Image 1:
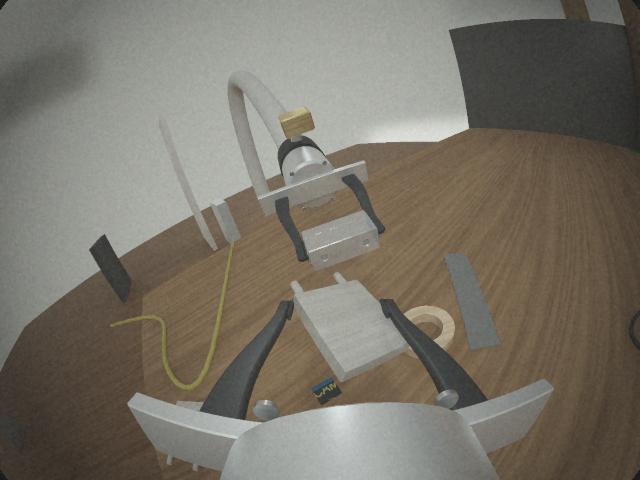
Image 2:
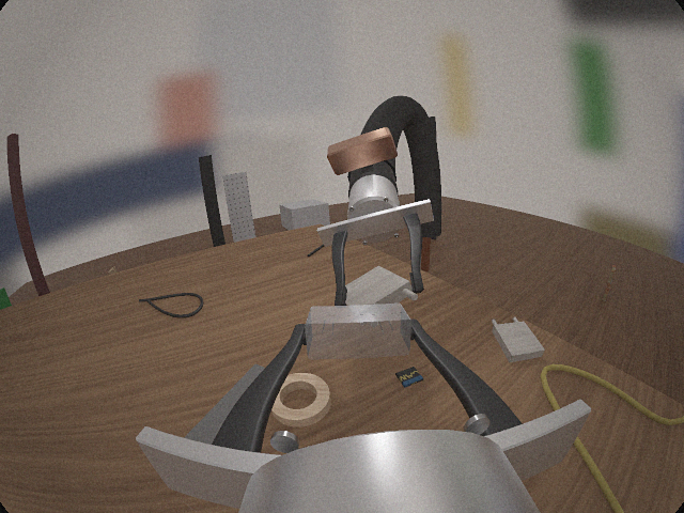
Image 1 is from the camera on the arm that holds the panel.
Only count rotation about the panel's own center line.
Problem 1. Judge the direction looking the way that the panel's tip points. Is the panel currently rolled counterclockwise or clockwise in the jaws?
clockwise
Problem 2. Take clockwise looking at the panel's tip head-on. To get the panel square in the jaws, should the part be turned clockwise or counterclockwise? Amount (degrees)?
10.2 degrees clockwise
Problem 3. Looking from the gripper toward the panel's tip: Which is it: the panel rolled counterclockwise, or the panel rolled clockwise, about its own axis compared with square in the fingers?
clockwise
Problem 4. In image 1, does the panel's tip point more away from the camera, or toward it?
away
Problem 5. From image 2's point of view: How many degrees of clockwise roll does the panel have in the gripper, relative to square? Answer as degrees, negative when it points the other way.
-10.2
